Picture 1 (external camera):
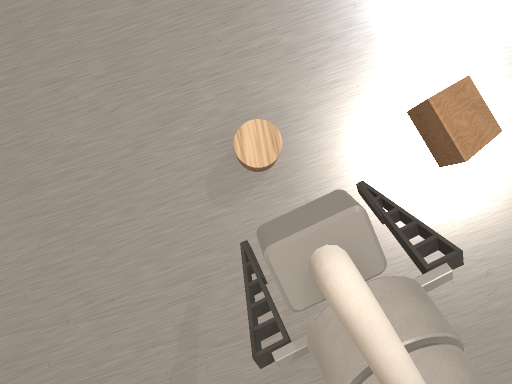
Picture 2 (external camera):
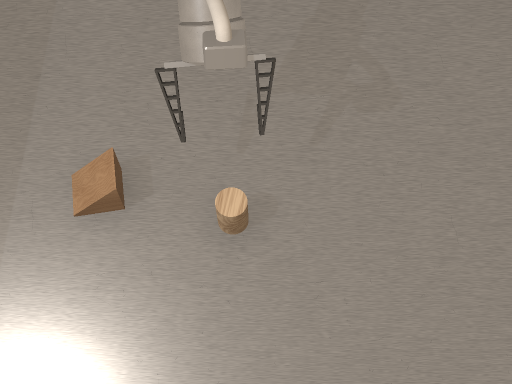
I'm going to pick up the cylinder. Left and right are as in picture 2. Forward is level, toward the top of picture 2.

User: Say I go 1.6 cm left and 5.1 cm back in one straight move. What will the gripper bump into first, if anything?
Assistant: Nothing
